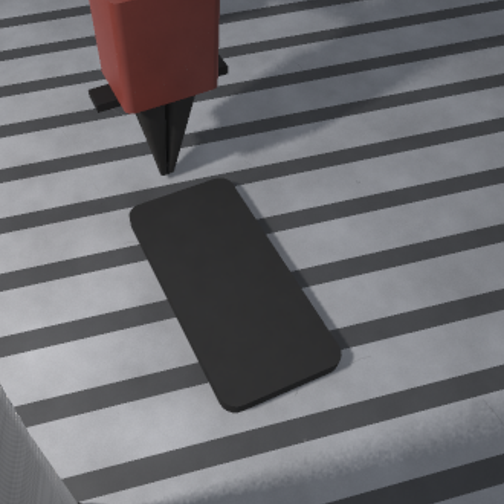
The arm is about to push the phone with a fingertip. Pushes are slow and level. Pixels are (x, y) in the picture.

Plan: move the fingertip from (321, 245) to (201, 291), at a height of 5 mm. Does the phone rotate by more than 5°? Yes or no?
No
